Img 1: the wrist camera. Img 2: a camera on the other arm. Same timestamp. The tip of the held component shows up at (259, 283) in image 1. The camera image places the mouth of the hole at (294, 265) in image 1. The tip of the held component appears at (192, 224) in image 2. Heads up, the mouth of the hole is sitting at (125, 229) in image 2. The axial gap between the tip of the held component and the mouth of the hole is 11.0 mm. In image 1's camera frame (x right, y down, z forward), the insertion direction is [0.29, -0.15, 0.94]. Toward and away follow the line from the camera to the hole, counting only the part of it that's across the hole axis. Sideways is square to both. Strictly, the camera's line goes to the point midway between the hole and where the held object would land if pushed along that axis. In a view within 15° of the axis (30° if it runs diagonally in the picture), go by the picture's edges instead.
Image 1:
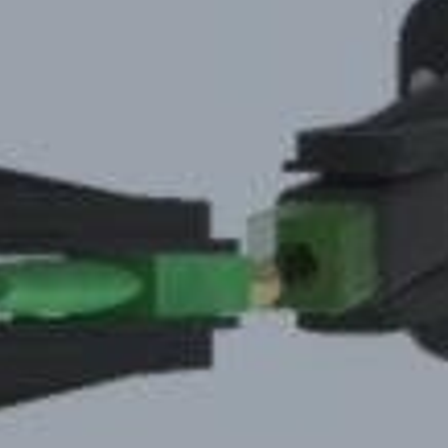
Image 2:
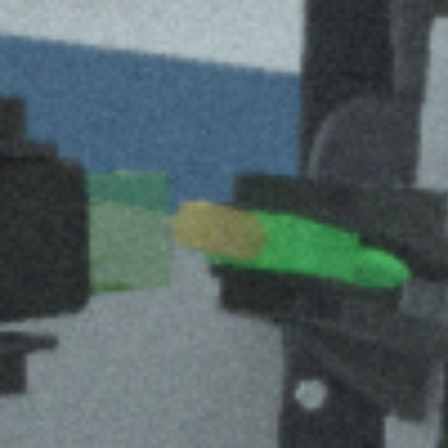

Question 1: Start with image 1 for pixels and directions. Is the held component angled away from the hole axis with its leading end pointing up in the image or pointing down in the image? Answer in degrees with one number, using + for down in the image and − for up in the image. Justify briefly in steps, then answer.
Leading end at (259, 283)
30 mm back along its center line: (107, 286)
If it were straight, that would be at (140, 345)
The difference has a component of 68.3 px up in the image
At about 11.55 px/mm, that's 68.3 / 11.55 = 5.9 mm
Its back end leans asin(5.9 / 30) = 11° that way, so its leading end points down in the image
=> 11

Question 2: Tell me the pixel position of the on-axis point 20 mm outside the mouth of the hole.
(228, 299)

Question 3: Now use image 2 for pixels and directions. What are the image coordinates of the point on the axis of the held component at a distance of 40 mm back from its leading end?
(354, 265)

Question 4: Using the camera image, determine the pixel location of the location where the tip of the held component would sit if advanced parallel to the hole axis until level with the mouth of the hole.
(125, 229)

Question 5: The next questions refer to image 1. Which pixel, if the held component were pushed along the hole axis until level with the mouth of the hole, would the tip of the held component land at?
(293, 265)

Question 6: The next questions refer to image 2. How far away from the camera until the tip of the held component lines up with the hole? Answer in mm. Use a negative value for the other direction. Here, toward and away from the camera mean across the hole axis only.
0.0

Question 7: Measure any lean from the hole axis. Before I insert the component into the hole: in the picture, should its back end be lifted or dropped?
Lifted
